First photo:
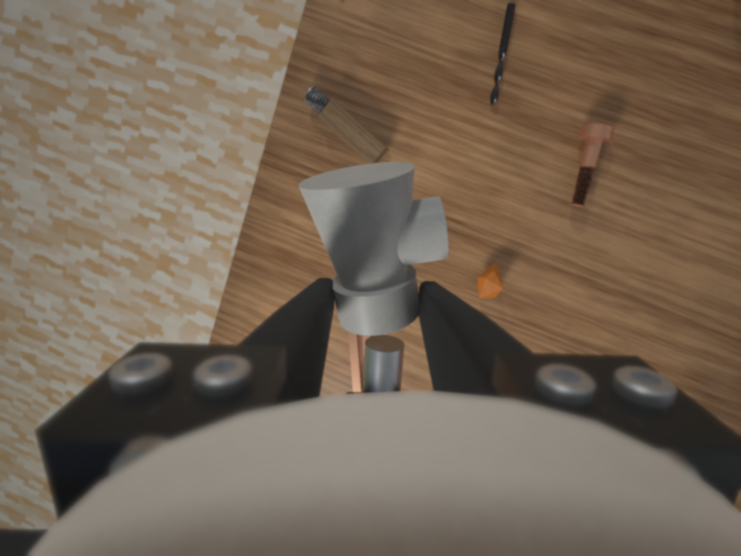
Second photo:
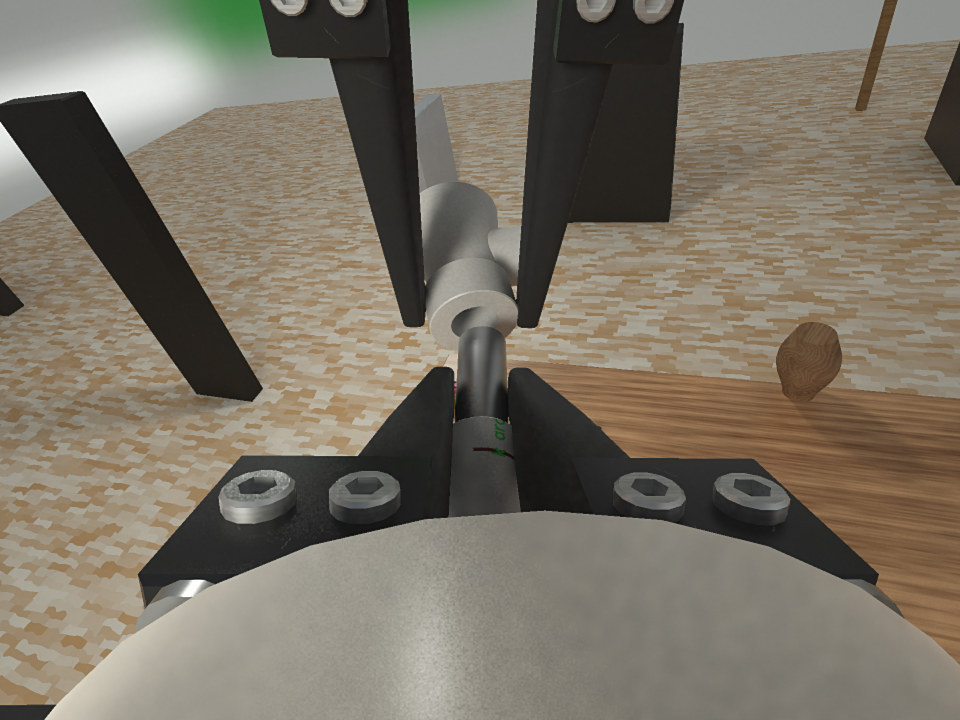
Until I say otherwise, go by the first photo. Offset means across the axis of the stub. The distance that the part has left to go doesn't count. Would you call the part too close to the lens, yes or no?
No
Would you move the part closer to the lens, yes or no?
Yes
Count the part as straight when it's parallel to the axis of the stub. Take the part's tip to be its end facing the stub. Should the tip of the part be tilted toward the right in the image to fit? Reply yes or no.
no
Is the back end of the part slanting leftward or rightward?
It slants leftward.
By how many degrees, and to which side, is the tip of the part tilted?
11° to the right
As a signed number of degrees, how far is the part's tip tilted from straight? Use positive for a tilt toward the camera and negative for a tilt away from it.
-8°
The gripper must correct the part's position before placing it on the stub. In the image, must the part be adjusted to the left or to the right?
To the right
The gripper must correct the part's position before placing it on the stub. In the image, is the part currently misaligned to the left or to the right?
To the left
